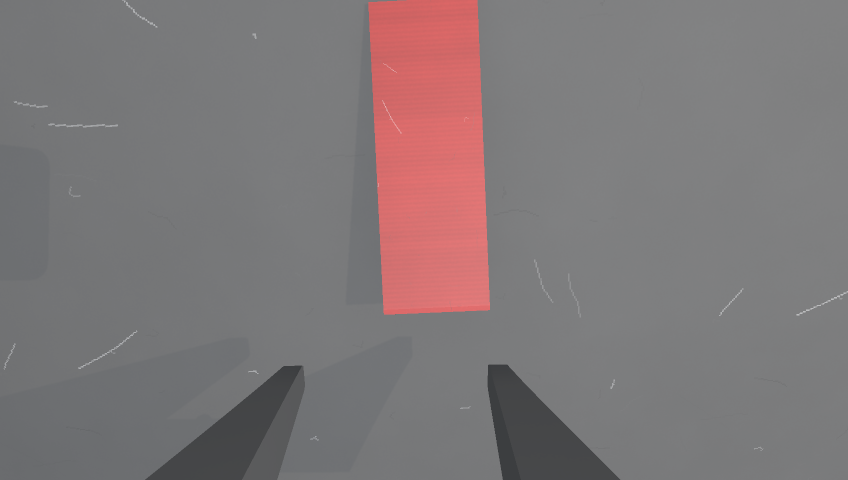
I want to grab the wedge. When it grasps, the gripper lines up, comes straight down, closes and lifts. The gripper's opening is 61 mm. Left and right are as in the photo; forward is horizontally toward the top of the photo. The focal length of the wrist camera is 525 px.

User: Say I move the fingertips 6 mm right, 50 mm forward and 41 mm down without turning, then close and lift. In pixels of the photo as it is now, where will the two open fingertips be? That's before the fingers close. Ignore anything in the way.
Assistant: (334, 198) and (495, 197)

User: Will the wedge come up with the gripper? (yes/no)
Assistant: yes

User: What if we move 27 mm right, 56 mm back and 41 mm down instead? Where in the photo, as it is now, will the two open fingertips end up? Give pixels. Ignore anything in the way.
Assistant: (395, 434) and (534, 433)

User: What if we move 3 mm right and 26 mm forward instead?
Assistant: (308, 305) and (500, 304)
